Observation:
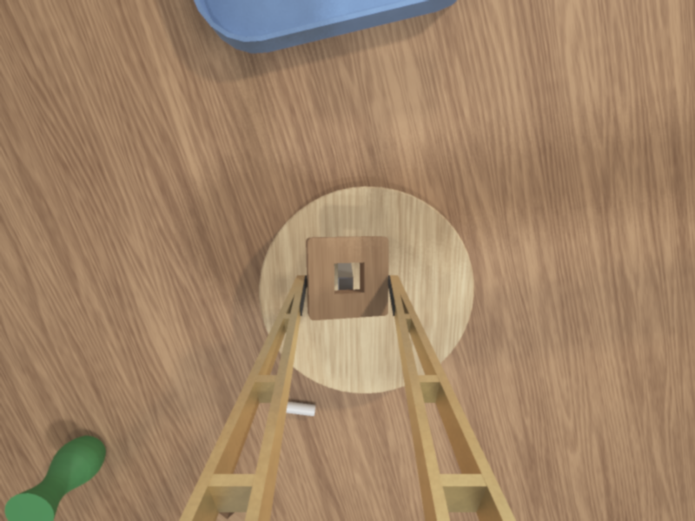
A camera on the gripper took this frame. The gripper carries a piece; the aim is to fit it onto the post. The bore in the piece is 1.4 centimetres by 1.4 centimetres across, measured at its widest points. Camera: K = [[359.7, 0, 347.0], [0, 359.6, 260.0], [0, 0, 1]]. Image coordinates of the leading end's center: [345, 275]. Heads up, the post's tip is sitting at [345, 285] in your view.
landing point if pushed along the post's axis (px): [345, 272]
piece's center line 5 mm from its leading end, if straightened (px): [345, 278]
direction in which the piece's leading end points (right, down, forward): [-0.21, -0.10, 0.97]
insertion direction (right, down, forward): [-0.03, -0.20, 0.98]
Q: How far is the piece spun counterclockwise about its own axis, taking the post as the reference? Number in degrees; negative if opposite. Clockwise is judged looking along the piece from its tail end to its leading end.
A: -1
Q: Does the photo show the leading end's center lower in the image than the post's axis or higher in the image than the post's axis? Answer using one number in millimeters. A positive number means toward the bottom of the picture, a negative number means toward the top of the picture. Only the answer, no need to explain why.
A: -6.7
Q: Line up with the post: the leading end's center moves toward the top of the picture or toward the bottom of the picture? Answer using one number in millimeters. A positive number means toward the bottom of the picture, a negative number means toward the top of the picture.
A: 6.7
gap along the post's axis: 6.5 mm
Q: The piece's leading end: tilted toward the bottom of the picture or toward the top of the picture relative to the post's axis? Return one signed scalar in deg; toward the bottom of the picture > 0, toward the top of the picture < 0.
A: 6
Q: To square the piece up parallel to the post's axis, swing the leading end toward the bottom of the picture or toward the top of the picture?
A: up
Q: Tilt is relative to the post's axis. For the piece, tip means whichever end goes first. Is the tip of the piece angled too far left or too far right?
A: Too far left
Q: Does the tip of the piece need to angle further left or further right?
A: Further right
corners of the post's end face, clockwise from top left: [338, 278], [352, 278], [352, 291], [339, 291]
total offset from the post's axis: 6.7 mm
